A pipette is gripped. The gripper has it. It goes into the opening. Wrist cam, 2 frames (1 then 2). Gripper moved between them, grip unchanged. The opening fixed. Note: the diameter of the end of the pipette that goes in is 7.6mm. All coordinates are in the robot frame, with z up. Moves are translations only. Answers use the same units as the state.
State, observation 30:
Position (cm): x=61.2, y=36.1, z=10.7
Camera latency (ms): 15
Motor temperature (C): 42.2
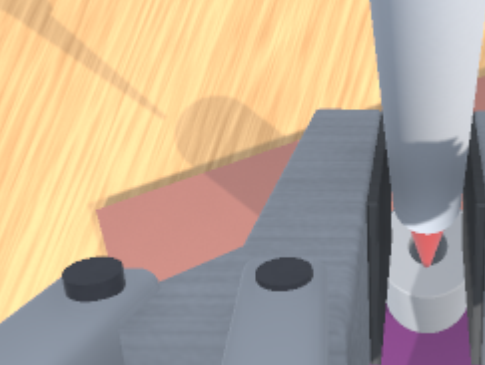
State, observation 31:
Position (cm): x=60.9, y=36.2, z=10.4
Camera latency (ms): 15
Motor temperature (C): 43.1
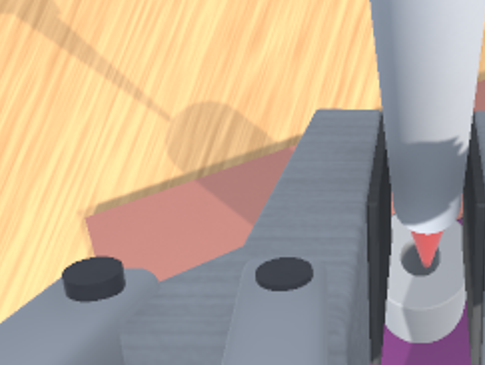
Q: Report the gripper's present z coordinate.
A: 10.4 cm
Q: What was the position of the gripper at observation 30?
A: x=61.2, y=36.1, z=10.7
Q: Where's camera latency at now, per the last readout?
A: 15 ms
